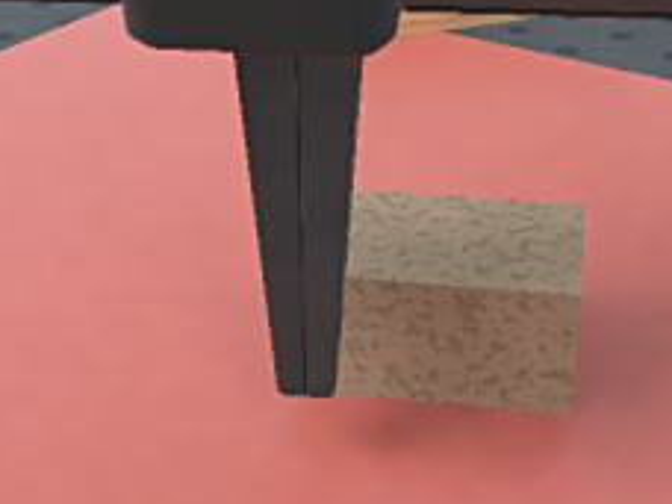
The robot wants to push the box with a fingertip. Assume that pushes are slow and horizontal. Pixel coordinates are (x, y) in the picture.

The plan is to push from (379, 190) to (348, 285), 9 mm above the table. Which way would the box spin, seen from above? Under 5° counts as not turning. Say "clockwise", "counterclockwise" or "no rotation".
counterclockwise

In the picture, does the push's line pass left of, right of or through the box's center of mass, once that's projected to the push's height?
Left of it

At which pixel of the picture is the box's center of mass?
(442, 295)
